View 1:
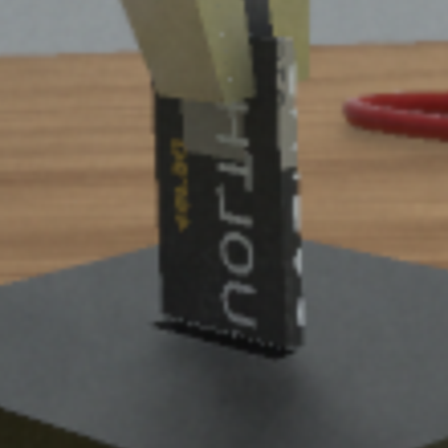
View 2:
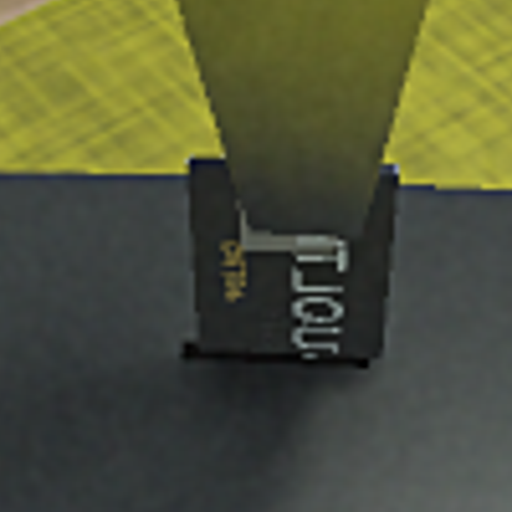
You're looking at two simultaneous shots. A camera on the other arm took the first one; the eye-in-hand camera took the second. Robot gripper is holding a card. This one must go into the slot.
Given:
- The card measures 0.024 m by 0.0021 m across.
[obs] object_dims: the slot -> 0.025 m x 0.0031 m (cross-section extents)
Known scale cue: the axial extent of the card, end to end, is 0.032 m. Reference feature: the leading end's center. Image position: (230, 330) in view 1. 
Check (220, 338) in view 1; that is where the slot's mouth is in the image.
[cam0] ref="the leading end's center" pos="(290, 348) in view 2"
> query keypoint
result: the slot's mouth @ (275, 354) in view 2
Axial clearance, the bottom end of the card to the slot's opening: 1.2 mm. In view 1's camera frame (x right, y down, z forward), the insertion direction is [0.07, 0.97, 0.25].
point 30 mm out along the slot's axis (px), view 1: (184, 63)
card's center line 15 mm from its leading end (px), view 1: (225, 191)
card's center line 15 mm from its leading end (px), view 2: (291, 268)
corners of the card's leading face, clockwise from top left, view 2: (200, 338), (382, 347), (381, 359), (198, 350)
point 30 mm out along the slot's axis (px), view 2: (272, 202)
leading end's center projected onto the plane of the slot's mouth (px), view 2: (290, 353)
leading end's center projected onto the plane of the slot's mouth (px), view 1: (232, 341)
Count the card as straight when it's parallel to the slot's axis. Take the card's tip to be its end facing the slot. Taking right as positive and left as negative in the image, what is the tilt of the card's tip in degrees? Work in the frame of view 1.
-5°
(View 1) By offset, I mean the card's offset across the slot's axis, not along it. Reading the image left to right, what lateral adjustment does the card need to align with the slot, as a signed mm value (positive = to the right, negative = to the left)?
-1.1 mm
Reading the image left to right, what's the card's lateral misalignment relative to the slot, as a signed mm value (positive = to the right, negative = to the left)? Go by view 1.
+1.1 mm
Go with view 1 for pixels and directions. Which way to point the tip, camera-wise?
Away from the camera.
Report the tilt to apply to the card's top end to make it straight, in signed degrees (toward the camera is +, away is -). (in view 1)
+3°
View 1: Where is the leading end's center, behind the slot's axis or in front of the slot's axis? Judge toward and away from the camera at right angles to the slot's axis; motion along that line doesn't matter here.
in front
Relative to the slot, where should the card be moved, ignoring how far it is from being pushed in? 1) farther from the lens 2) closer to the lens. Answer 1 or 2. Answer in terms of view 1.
1
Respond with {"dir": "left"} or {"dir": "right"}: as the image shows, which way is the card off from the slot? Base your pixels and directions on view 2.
{"dir": "right"}
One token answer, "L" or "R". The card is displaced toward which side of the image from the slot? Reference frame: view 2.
R
